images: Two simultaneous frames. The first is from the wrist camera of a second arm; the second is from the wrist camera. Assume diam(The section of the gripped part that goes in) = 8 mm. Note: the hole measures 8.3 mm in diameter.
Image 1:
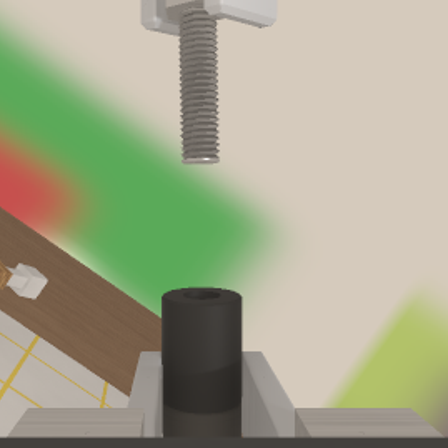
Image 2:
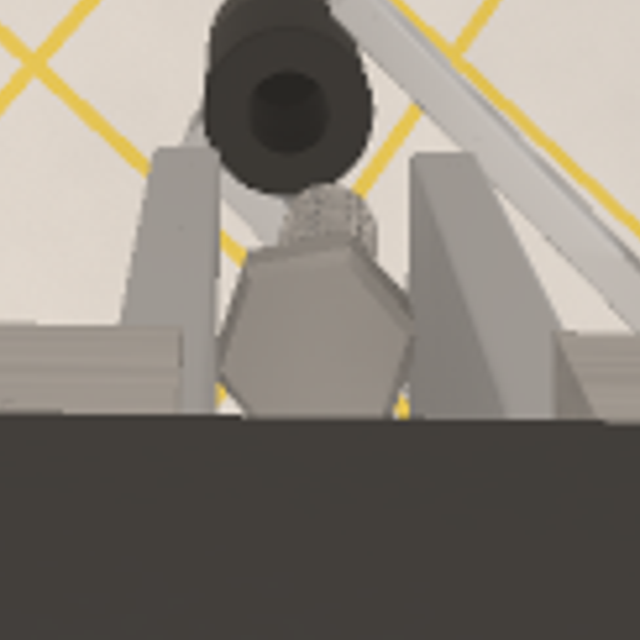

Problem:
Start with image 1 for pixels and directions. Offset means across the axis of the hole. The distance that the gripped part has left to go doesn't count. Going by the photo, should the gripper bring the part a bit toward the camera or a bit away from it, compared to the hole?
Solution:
A bit away from the camera, 4.5 mm.

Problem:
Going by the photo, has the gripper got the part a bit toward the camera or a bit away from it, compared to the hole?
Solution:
A bit toward the camera, 4.5 mm.

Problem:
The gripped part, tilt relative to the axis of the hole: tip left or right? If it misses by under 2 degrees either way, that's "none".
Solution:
none

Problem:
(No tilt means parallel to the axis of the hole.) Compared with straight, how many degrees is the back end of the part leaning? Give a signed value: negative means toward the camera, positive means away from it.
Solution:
+5.3°

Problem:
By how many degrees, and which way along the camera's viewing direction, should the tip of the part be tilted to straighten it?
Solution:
5.3° away from the camera
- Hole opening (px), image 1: (201, 295)
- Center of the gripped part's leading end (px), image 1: (200, 162)
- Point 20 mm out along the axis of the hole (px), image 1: (201, 200)
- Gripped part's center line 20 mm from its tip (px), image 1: (198, 63)
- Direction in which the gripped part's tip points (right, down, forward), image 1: [0.02, 1.00, -0.02]
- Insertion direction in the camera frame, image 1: [0.00, 1.00, 0.07]
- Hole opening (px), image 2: (288, 112)
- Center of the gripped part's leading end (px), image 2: (329, 229)
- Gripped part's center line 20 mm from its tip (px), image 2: (321, 292)
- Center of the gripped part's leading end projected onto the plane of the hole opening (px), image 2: (316, 148)
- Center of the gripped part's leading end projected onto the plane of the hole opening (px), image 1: (200, 299)
